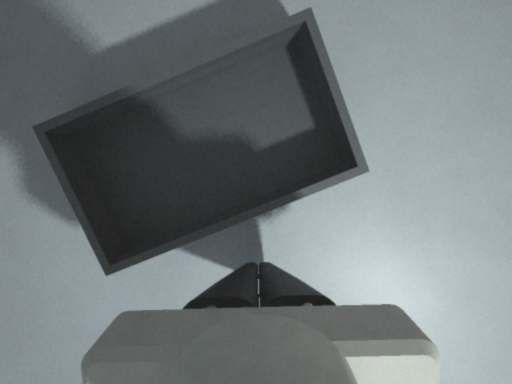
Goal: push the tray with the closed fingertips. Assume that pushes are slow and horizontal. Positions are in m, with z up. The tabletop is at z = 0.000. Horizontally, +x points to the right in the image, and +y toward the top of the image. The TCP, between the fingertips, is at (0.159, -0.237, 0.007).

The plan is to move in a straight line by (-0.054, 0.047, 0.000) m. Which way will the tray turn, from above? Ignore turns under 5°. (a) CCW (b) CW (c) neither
b

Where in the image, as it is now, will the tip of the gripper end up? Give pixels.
(155, 186)
